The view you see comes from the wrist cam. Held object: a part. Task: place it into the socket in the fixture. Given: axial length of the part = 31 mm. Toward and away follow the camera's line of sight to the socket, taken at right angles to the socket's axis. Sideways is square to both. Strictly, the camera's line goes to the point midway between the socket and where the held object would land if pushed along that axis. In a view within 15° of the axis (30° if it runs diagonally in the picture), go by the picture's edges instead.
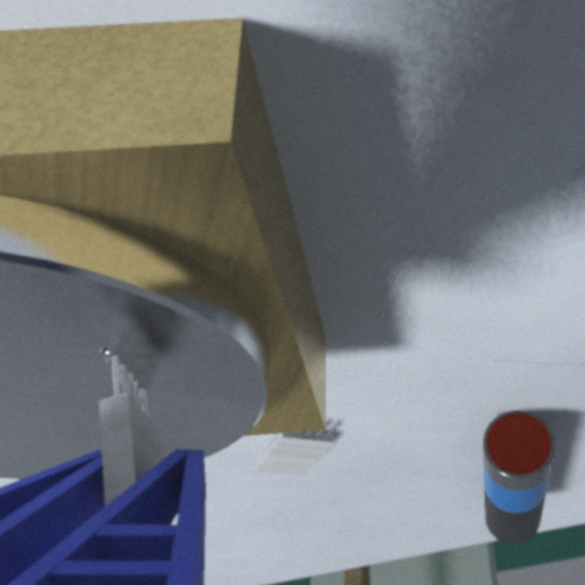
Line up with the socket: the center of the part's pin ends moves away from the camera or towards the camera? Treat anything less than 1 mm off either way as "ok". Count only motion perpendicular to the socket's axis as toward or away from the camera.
ok
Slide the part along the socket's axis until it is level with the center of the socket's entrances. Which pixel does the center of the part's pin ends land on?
(129, 372)
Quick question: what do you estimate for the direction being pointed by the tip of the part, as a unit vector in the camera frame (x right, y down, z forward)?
[-0.29, -0.81, 0.51]
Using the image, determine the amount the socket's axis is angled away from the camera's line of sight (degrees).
63.2°
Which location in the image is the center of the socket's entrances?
(118, 368)
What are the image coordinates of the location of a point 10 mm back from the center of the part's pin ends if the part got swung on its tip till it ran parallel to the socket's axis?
(117, 443)
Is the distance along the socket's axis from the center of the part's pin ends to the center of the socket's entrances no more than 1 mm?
yes
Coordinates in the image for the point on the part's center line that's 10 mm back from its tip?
(134, 441)
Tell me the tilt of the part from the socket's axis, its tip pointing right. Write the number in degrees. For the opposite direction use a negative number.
-11.3
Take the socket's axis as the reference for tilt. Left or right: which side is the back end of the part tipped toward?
Right
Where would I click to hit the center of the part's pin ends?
(129, 374)
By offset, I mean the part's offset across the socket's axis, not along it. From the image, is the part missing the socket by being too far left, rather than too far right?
No
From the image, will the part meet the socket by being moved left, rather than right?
Yes
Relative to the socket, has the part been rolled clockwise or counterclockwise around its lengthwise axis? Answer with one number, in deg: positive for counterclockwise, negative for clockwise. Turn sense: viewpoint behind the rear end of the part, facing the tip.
0.0
